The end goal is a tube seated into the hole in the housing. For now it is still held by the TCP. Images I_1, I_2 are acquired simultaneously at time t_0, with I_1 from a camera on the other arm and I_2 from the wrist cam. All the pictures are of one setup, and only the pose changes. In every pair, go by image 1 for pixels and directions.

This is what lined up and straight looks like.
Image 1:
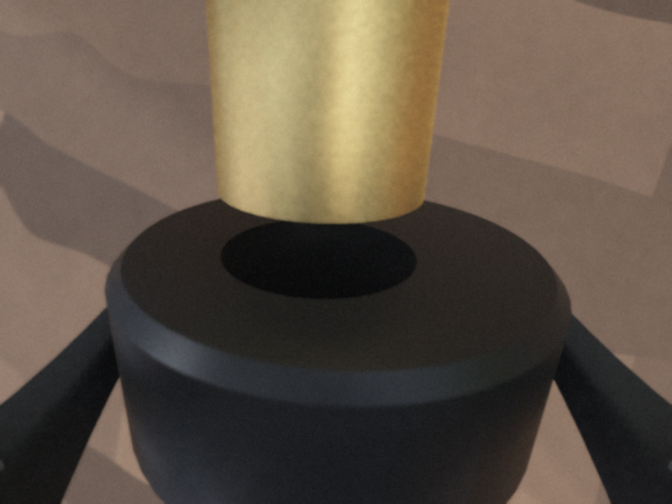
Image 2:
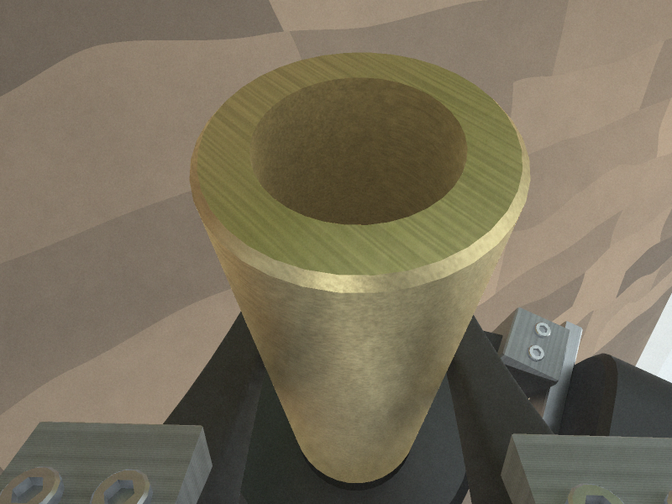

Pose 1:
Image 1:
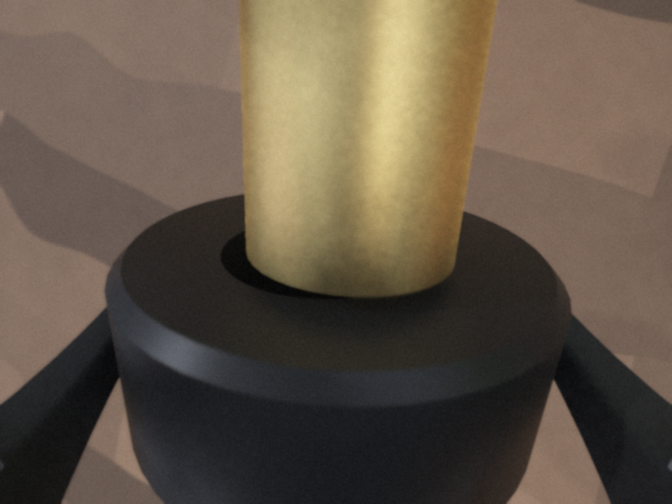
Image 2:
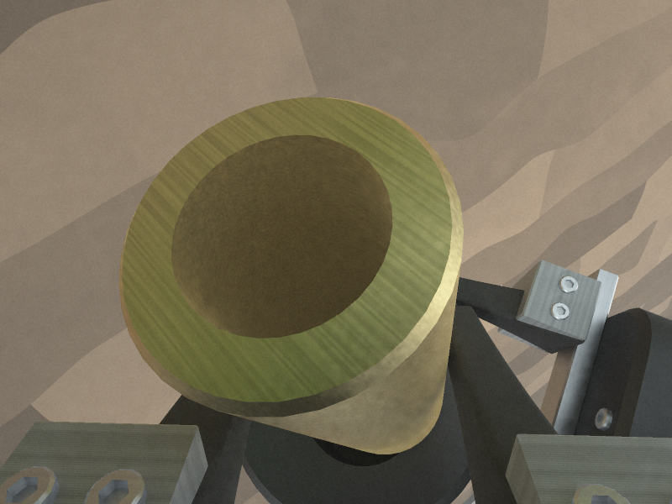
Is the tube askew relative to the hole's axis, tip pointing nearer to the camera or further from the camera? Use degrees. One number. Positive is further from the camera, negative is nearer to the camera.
-1

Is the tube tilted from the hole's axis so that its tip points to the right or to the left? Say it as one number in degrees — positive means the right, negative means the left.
0

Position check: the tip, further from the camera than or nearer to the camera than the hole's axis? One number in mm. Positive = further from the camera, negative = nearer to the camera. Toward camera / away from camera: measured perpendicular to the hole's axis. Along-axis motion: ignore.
-3.9

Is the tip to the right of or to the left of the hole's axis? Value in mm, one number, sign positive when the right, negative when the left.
4.6
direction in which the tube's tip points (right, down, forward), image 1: [-0.05, 0.92, 0.38]
